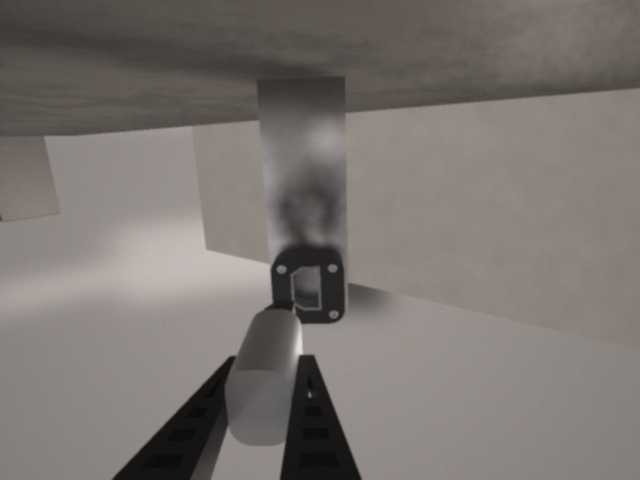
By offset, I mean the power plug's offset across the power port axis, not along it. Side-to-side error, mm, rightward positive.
-7 mm
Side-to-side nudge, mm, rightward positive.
7 mm
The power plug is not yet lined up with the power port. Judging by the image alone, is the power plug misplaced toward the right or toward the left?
Toward the left
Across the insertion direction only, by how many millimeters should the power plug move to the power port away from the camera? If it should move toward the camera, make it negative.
+3 mm
